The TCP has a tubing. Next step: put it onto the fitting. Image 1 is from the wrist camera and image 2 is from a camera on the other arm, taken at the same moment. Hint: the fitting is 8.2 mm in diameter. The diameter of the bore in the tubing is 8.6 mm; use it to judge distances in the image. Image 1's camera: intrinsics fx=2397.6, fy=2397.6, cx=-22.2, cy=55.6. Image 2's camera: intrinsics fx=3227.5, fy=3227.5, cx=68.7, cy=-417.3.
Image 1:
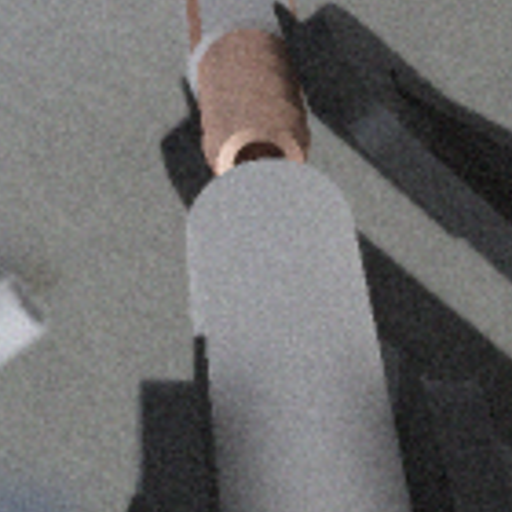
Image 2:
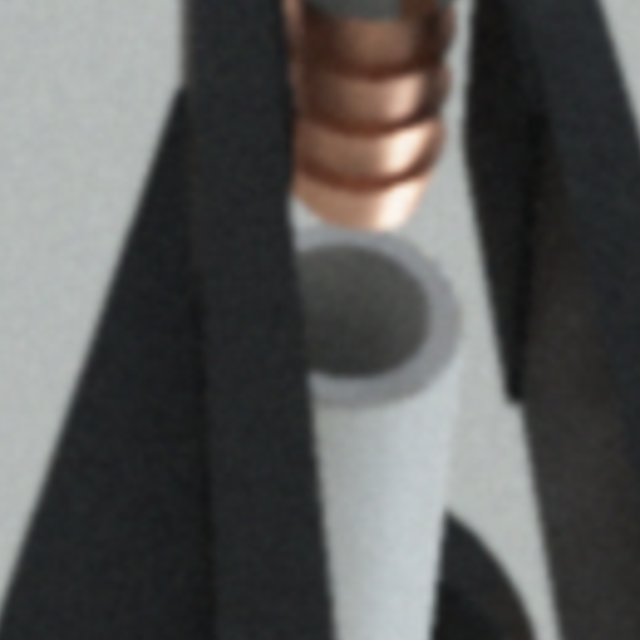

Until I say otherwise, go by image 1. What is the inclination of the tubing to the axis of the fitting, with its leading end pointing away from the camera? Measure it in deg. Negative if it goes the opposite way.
0
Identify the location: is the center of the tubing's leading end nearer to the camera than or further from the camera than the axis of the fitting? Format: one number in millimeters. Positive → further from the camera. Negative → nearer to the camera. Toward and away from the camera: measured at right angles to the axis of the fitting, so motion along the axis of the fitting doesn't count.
0
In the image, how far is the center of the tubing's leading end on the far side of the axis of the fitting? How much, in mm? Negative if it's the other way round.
0
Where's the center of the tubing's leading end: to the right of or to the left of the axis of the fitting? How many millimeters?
0 mm
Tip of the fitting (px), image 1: [260, 164]
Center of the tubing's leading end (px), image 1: [269, 229]
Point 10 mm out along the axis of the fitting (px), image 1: [269, 231]
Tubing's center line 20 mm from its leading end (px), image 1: [291, 388]
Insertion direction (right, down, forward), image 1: [0.04, -0.44, 0.90]
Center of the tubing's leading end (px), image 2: [345, 310]
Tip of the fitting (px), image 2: [356, 178]
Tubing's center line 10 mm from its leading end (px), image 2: [335, 436]
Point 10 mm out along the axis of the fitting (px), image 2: [345, 314]
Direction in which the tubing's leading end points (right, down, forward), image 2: [0.00, -0.79, -0.62]
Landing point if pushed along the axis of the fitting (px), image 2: [356, 178]
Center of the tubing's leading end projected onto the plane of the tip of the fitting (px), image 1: [260, 164]
